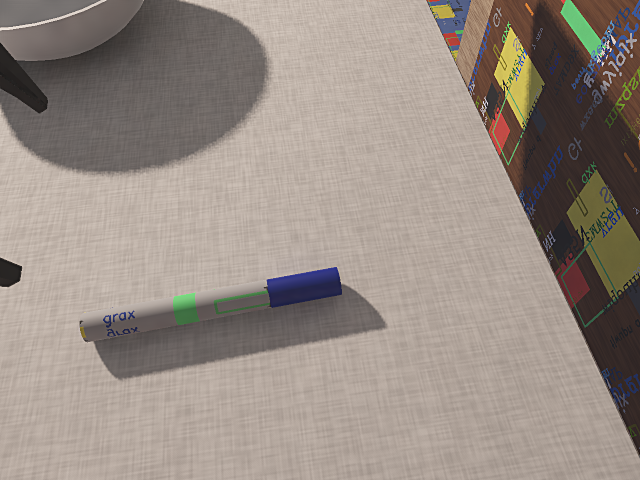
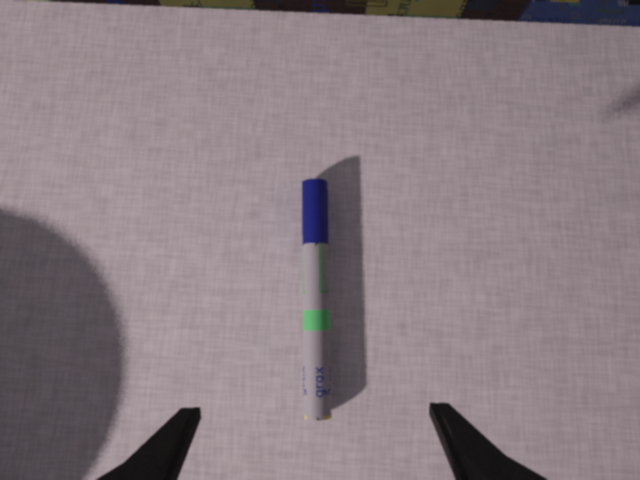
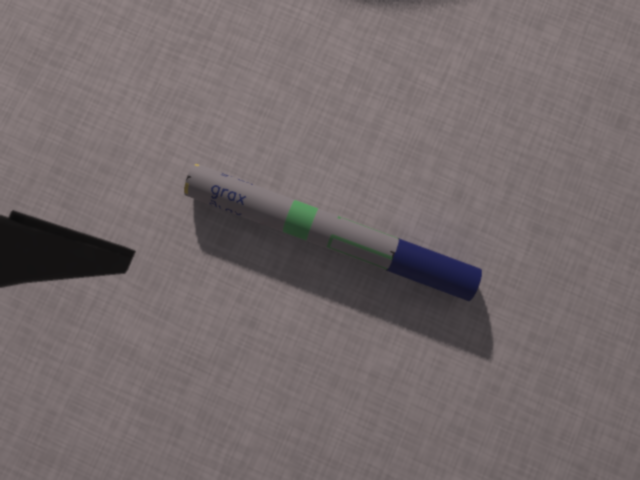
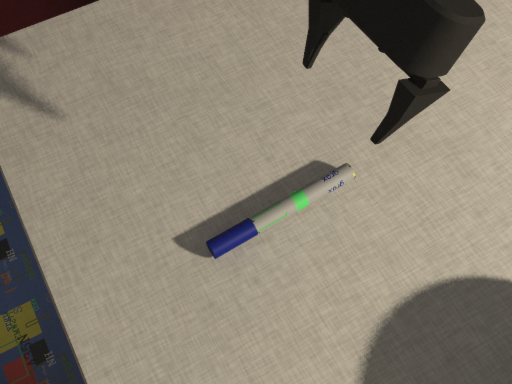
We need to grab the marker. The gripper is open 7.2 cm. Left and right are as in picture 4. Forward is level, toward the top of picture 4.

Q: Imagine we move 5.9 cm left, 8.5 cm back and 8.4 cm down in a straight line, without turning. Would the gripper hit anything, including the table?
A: No
